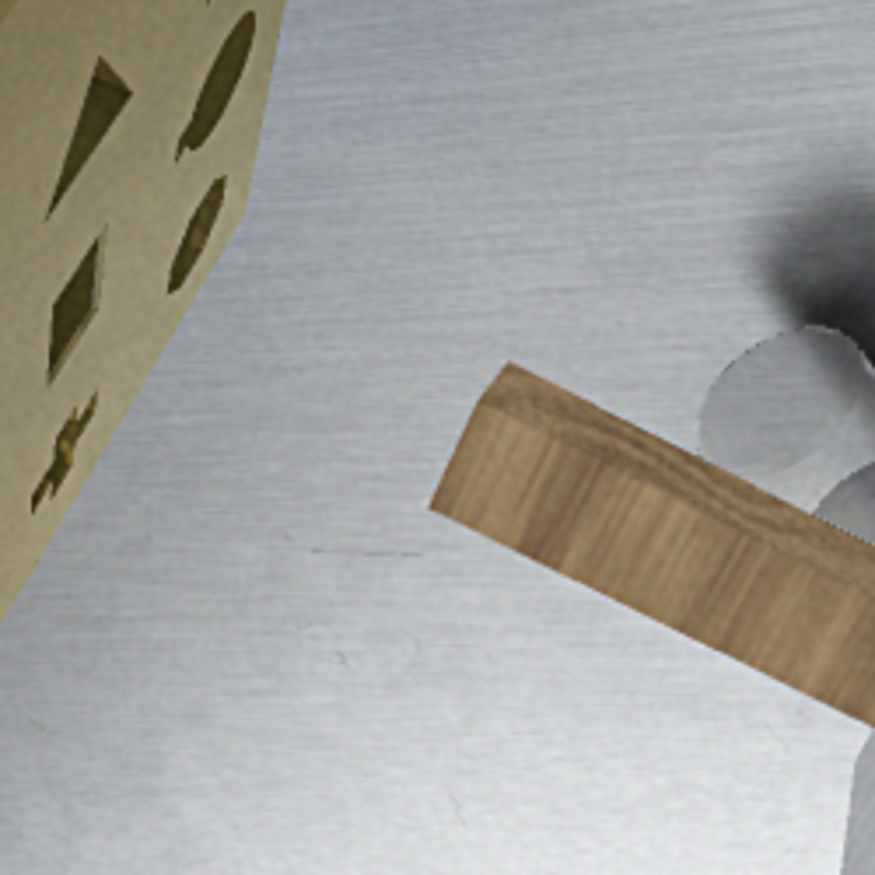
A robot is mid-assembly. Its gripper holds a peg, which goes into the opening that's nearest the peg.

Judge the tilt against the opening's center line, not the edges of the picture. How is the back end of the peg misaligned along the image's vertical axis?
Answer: Tilted down

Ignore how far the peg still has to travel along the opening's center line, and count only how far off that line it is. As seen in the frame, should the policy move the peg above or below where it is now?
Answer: Below

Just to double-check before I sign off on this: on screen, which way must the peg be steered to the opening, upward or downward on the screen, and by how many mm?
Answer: Downward, 1.5 mm

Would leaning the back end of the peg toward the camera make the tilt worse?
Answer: Yes

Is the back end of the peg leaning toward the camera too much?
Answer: Yes

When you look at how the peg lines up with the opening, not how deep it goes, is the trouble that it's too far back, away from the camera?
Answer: Yes

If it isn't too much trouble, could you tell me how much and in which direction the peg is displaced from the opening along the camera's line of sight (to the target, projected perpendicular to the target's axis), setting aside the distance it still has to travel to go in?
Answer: 2.7 mm away from the camera

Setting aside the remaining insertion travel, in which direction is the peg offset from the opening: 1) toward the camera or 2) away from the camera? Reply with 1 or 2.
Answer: 2
